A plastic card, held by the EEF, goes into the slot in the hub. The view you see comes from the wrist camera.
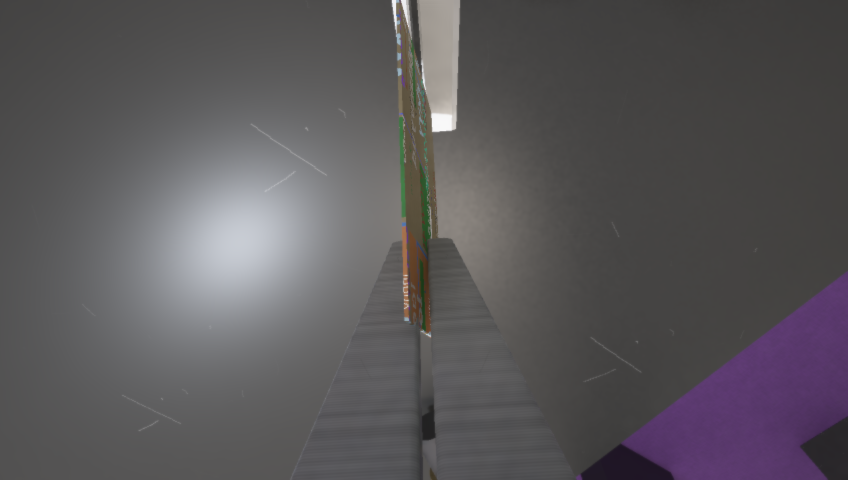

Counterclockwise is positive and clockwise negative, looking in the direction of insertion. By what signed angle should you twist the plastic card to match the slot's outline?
-7.4°
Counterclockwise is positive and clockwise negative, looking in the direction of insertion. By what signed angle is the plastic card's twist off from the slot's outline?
+7.4°
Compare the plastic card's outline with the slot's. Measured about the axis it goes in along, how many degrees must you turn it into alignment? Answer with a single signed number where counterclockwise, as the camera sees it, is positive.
-7.4 degrees
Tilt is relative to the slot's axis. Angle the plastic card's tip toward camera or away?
away
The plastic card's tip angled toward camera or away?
toward
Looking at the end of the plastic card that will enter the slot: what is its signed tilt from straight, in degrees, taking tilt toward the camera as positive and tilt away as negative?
3.6°
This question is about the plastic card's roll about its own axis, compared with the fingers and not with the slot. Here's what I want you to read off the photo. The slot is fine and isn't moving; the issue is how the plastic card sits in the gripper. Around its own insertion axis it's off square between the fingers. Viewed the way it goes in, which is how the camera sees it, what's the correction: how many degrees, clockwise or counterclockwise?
7.4 degrees clockwise
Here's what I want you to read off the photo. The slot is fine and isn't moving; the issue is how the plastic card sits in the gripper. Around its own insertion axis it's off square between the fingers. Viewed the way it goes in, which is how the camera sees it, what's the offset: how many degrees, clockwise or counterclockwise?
7.4 degrees counterclockwise
